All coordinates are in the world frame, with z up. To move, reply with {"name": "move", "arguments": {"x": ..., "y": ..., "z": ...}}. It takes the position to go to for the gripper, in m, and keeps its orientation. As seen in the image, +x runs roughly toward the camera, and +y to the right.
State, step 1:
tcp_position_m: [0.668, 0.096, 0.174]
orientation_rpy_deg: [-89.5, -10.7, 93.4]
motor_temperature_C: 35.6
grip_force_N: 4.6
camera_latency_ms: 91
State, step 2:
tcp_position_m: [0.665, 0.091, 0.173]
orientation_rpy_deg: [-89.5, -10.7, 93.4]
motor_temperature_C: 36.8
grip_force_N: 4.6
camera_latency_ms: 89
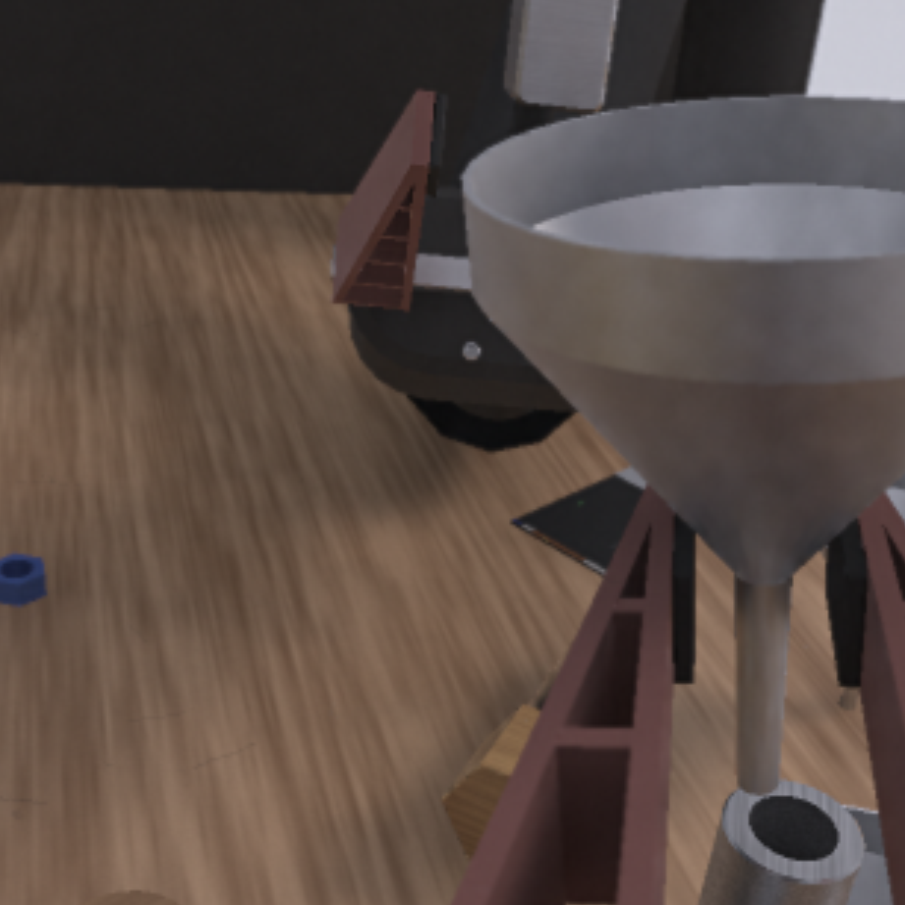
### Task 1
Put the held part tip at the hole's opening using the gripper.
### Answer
{"name": "move", "arguments": {"x": 0.665, "y": 0.097, "z": 0.167}}
